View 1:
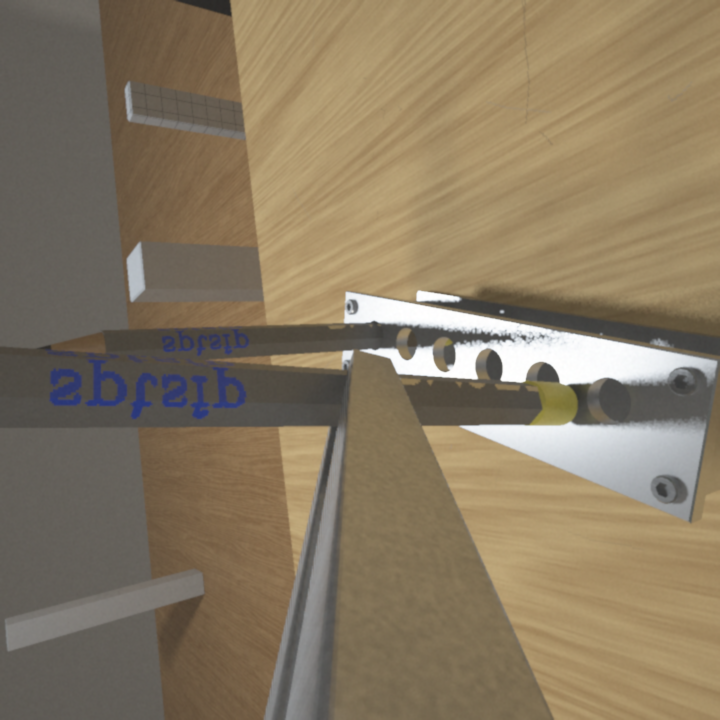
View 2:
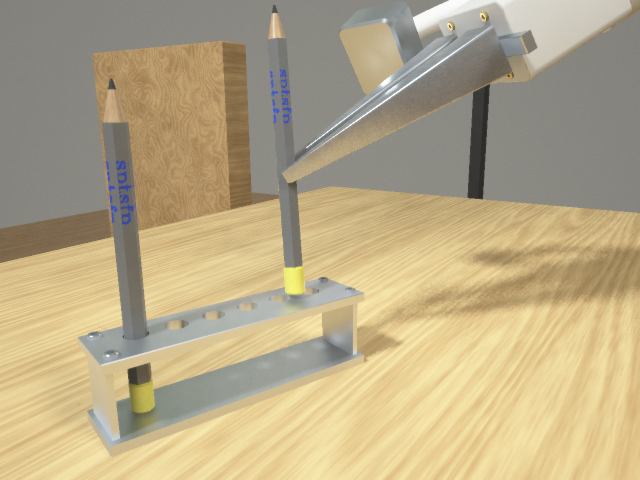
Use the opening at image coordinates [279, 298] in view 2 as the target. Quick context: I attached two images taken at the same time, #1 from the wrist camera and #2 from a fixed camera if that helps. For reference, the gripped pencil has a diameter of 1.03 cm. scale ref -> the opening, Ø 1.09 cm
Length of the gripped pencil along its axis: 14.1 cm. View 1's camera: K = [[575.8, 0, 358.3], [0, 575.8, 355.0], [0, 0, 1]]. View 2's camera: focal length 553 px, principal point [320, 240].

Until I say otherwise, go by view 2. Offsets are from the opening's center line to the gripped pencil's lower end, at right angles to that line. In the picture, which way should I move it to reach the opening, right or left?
left
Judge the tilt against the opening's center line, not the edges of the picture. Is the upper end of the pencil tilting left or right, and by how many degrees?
Left, 2.8 degrees
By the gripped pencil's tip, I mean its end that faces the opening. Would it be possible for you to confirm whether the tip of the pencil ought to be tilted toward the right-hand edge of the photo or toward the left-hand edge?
It ought to be tilted toward the left-hand edge.
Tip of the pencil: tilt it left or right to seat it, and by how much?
Left by 2.8°
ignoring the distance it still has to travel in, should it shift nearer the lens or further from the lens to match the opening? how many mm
nearer the lens, 1.3 mm
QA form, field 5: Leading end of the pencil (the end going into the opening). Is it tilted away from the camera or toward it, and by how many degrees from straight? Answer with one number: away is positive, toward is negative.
-7.4°
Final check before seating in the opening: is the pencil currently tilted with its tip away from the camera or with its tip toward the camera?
It is tilted with its tip 7.4° toward the camera.
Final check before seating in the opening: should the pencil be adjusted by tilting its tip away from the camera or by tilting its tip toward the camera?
It should be adjusted by tilting its tip 7.4° away from the camera.
